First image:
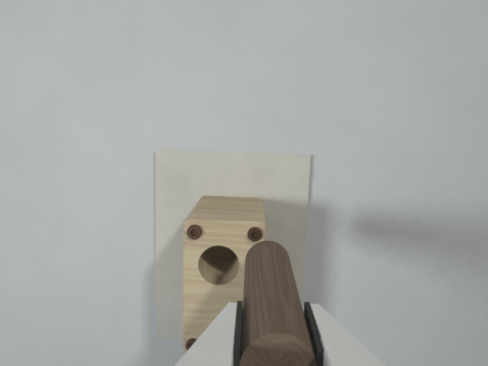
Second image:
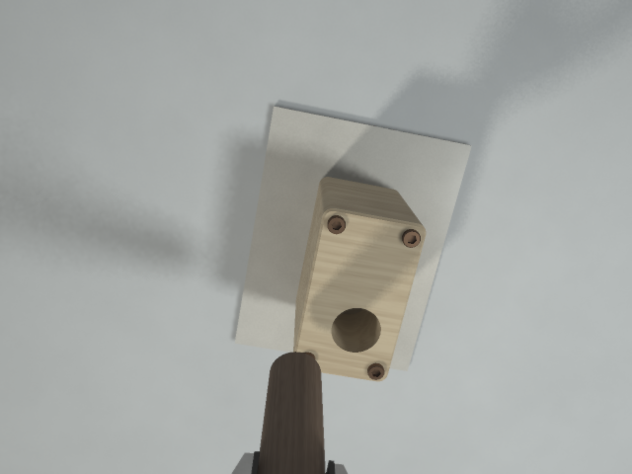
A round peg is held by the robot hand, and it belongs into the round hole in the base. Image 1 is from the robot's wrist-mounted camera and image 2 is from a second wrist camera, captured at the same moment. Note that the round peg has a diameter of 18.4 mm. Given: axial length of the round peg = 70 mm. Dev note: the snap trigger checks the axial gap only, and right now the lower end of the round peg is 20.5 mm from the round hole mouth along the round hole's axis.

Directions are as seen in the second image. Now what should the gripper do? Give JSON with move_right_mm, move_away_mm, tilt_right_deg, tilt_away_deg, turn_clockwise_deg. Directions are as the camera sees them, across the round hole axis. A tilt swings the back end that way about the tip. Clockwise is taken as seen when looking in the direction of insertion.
{"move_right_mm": 23.5, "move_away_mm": -4.5, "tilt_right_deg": 0, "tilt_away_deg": 0, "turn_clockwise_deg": 0}
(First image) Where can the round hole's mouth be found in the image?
(218, 265)
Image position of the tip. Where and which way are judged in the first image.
(267, 261)
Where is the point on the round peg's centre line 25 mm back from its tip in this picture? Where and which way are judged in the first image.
(269, 287)
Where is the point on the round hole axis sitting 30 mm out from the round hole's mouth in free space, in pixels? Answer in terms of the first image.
(212, 293)
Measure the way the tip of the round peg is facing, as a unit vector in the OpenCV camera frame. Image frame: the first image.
[0.02, -0.16, 0.99]
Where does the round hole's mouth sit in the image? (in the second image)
(356, 330)
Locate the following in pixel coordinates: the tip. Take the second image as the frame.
(295, 374)
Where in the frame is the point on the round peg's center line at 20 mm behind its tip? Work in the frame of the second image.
(293, 410)
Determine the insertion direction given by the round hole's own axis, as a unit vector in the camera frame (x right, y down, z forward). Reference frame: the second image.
[-0.02, -0.31, 0.95]
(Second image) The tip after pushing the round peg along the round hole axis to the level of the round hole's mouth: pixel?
(296, 344)
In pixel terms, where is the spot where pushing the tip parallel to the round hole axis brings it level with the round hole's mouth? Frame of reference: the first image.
(265, 245)
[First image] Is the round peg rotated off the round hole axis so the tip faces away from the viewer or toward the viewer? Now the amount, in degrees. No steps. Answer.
0 degrees
